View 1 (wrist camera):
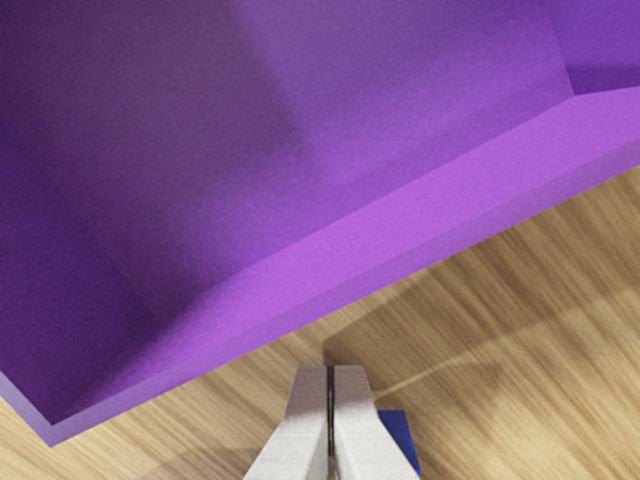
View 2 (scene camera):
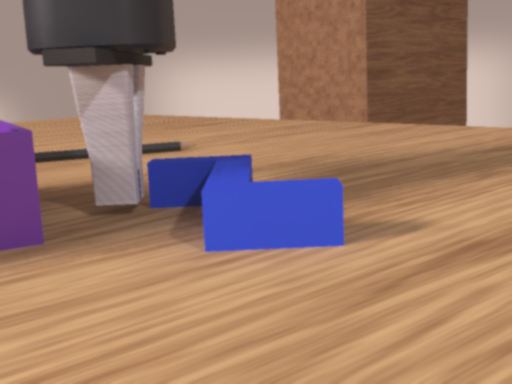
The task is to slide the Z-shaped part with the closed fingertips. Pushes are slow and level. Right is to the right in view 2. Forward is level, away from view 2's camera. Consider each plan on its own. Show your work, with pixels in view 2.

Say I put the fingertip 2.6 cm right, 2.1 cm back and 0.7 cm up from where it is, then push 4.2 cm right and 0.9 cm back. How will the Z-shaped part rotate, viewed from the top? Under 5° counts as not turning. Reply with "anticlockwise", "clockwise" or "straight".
Center of mass: (232, 195)
Path: (167, 191) to (261, 190)
The line of the push goes through the center of mass.
That leaves almost no lever to turn it.
Answer: straight

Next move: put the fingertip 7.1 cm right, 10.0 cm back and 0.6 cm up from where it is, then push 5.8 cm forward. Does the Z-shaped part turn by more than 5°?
Center of mass: (232, 195)
Path: (273, 231) to (270, 198)
Looking along the push, its line passes 1.7 cm right of the center of mass.
Pushing on the right turns it counterclockwise.
Answer: Yes

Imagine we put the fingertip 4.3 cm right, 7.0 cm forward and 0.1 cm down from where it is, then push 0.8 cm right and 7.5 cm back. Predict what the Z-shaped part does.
Center of mass: (232, 195)
Path: (218, 175) to (227, 199)
Looking along the push, its line passes 0.1 cm right of the center of mass.
That leaves almost no lever to turn it.
Answer: It slides along with almost no turn.

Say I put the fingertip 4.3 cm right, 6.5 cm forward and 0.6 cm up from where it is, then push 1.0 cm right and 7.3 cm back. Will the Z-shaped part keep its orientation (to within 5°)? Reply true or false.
Center of mass: (232, 195)
Path: (217, 165) to (229, 186)
Looking along the push, its line passes 0.1 cm left of the center of mass.
That leaves almost no lever to turn it.
Answer: true
